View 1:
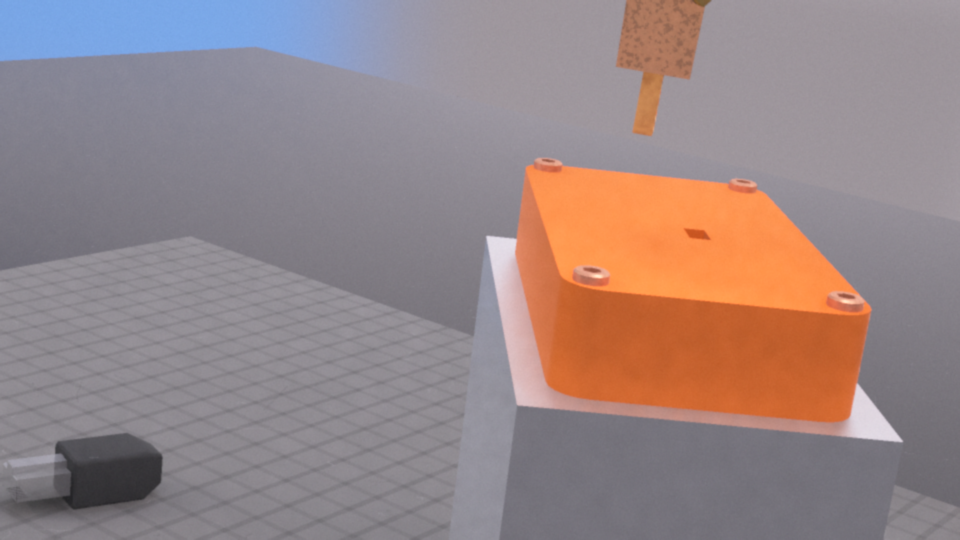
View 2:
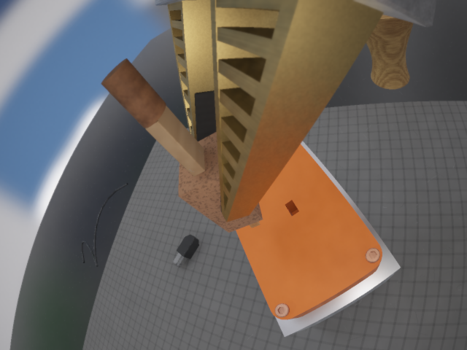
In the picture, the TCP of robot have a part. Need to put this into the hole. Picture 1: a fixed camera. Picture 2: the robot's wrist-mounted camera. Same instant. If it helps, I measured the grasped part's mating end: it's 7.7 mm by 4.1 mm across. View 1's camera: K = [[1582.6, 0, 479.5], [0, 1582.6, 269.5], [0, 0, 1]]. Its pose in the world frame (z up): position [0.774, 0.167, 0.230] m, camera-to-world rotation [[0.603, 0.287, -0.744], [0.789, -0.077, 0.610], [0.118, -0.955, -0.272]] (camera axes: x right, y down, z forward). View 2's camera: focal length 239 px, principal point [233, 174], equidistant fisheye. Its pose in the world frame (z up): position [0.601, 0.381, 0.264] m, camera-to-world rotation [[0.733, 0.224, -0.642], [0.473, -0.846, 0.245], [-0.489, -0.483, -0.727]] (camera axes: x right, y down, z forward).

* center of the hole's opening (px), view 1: [697, 234]
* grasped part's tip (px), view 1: [642, 133]
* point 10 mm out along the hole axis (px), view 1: [704, 188]
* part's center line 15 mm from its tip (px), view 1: [656, 60]
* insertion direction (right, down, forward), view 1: [-0.12, 0.95, 0.27]
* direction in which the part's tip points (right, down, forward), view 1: [-0.16, 0.97, 0.20]
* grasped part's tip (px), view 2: [254, 219]
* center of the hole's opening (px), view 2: [291, 207]
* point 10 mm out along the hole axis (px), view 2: [286, 200]
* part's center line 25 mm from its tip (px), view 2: [227, 191]
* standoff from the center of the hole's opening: 21.6 mm
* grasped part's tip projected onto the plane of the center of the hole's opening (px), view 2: [271, 233]
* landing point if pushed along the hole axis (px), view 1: [627, 233]
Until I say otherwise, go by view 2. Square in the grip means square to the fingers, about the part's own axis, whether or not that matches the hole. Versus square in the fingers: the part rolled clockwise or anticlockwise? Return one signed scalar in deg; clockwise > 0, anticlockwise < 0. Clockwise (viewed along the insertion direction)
17.2
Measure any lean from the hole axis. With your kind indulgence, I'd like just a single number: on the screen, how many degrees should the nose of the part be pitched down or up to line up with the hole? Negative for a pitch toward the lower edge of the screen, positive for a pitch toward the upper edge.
+4.8°
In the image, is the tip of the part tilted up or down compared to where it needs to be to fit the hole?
down
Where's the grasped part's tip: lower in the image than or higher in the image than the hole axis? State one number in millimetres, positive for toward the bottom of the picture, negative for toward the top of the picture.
11.7
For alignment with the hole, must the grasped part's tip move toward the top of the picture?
yes
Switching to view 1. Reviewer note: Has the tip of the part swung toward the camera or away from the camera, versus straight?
The tip has swung 4.5° toward the camera.
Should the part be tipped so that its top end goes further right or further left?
left
